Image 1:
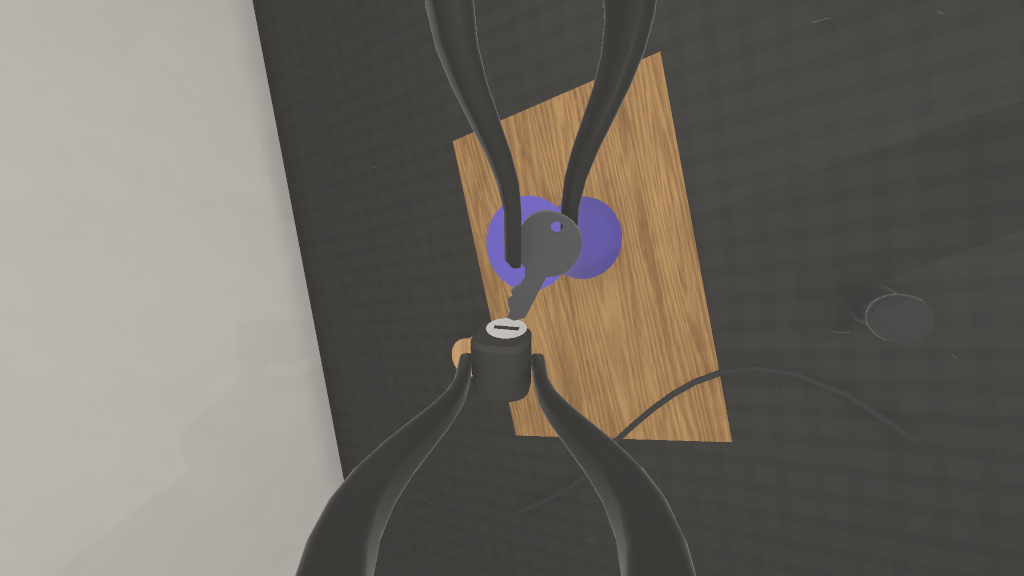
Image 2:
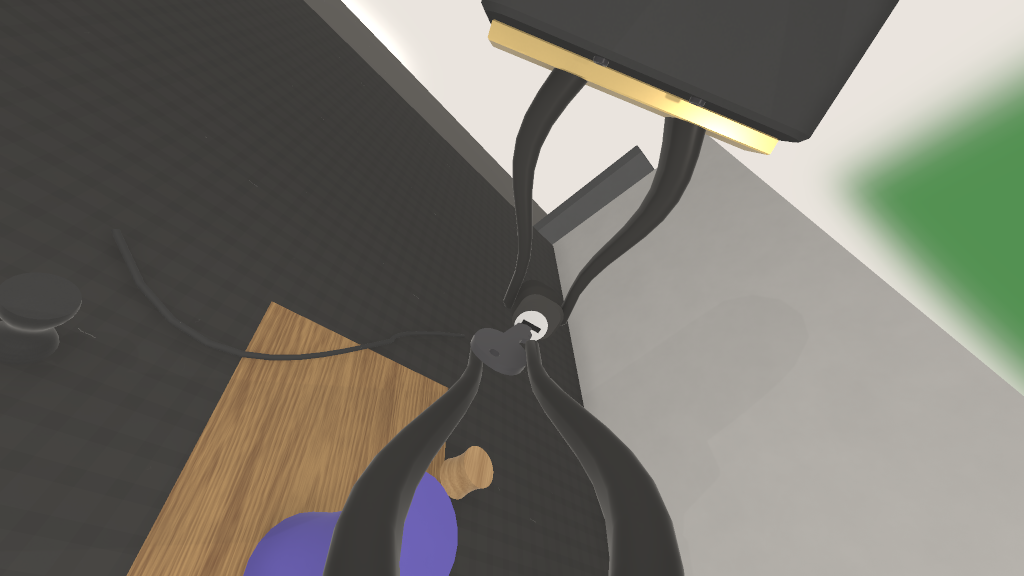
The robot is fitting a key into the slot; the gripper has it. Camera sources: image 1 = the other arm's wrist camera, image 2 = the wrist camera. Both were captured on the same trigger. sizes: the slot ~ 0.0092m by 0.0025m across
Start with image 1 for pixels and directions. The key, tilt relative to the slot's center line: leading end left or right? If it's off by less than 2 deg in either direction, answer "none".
Left

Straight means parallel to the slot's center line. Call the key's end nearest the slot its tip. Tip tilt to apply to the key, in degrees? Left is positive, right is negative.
-25°

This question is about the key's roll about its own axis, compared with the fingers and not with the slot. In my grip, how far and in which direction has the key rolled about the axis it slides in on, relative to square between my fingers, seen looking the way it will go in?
31° clockwise

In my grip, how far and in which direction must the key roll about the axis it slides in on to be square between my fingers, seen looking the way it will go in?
31° counterclockwise

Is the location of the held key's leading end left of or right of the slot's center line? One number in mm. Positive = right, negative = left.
1.6

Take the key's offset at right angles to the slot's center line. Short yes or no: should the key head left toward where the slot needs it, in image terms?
Yes
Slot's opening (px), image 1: (506, 327)
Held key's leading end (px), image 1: (510, 317)
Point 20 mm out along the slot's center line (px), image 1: (505, 276)
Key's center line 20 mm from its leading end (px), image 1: (534, 270)
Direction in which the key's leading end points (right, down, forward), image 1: [-0.41, 0.83, 0.37]
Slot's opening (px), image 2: (531, 326)
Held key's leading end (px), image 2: (528, 328)
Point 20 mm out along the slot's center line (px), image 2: (534, 347)
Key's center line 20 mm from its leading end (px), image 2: (510, 342)
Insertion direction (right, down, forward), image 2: [-0.01, -0.34, 0.94]
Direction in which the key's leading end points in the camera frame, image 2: [0.38, -0.17, 0.91]
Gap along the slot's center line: 4.2 mm
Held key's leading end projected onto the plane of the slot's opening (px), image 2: (527, 324)
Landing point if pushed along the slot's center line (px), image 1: (510, 328)

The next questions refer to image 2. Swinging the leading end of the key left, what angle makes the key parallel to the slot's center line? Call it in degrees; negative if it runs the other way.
21

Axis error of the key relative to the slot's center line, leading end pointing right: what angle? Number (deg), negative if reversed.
21
